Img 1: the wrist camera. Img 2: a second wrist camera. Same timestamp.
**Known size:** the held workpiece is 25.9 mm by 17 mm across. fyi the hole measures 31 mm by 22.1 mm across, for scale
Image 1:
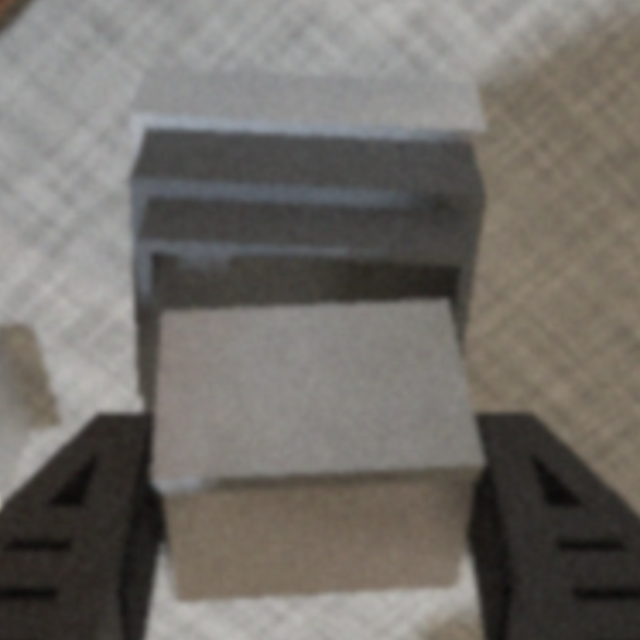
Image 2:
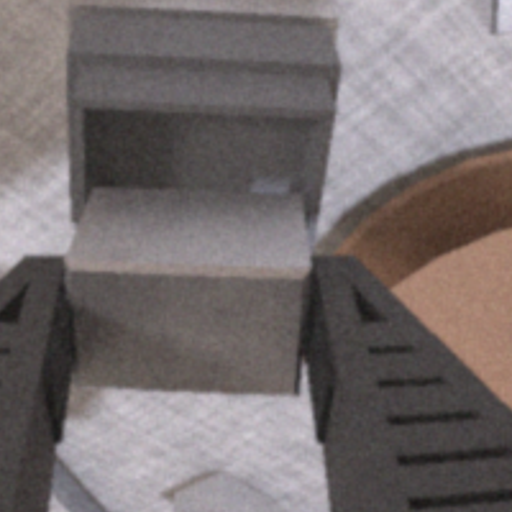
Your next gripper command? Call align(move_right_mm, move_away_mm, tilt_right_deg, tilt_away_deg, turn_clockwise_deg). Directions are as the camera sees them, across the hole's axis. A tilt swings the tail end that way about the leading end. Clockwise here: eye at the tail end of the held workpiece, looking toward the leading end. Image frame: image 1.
align(-0.4, 4.2, -4, -10, 3)
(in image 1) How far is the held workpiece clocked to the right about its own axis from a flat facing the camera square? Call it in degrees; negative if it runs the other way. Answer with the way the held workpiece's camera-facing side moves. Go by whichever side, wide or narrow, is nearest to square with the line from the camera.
3
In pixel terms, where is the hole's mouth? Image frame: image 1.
(301, 349)
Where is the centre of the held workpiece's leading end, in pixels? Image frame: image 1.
(305, 363)
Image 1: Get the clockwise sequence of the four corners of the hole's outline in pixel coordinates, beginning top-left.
(150, 252), (462, 266), (437, 436), (154, 425)
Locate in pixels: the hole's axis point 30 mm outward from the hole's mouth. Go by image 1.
(297, 566)
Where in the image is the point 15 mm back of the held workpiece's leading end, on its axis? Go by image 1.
(315, 491)
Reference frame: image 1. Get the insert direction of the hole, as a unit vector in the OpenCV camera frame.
[0.00, -0.51, 0.86]
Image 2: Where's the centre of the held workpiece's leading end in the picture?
(196, 248)
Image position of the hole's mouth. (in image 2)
(199, 185)
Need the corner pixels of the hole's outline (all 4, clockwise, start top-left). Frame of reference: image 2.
(83, 107), (325, 119), (303, 253), (85, 244)
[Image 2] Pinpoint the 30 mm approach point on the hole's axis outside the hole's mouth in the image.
(202, 344)
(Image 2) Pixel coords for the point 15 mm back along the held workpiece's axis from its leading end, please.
(189, 310)
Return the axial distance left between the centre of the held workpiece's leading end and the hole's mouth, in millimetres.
8.2
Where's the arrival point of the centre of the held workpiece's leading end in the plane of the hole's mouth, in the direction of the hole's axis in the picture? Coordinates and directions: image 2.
(196, 210)
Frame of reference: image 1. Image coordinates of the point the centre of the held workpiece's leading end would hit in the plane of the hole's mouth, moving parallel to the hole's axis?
(305, 315)
